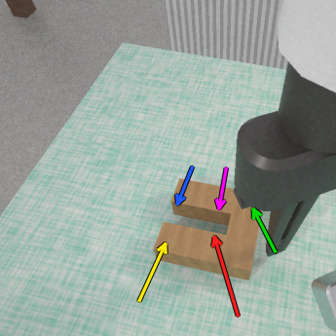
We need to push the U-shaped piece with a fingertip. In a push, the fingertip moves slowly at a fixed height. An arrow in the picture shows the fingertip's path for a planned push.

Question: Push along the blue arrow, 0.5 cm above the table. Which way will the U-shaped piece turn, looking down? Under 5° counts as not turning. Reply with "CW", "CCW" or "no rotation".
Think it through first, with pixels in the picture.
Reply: The push goes from (192, 167) to (177, 203).
In the picture, it goes mostly down.
The center of mass is at (215, 227).
The push's line passes left of the center of mass.
Pushing down, left of the center of mass, turns it counterclockwise.
Answer: CCW
